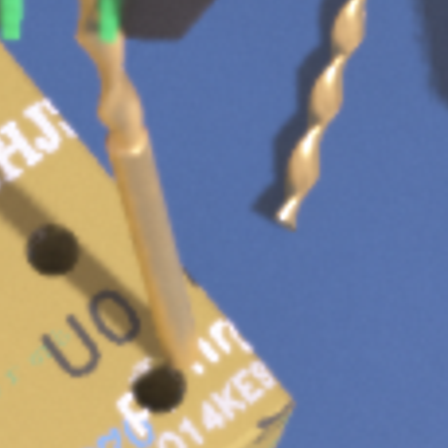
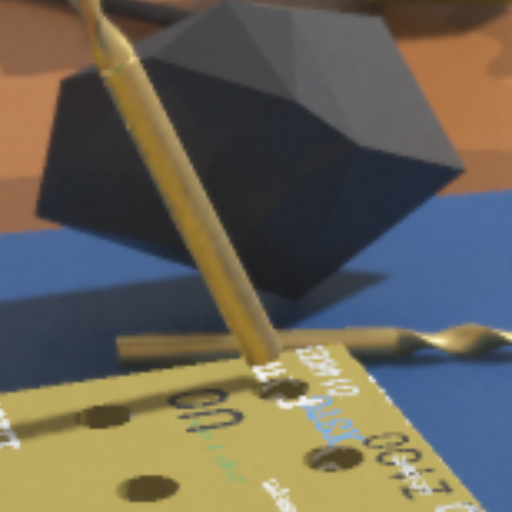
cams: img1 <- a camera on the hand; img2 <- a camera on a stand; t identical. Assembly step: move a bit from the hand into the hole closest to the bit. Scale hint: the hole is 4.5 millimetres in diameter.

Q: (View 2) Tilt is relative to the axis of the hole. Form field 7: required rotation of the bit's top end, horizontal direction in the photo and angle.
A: Right, 21°
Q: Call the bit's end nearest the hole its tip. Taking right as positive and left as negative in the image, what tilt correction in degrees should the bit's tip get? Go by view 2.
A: -21°
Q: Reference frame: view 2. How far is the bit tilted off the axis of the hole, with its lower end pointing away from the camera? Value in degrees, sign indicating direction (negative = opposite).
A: +4
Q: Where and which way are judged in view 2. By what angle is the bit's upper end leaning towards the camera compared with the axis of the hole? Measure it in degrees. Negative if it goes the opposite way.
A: +4
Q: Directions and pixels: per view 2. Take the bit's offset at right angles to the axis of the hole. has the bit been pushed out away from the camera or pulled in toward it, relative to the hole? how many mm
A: pushed out away from the camera, 3 mm
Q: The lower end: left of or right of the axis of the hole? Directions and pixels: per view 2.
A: left
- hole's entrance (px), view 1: [158, 385]
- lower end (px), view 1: [183, 355]
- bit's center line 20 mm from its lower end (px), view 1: [141, 195]
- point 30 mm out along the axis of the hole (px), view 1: [184, 260]
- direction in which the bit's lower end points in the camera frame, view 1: [0.20, 0.75, 0.63]
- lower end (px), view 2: [266, 358]
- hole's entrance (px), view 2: [280, 389]
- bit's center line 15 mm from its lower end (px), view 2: [183, 195]
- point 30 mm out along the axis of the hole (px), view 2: [261, 6]
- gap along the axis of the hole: 2 mm
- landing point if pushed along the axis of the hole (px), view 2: [267, 377]
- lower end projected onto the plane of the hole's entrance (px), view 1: [181, 361]
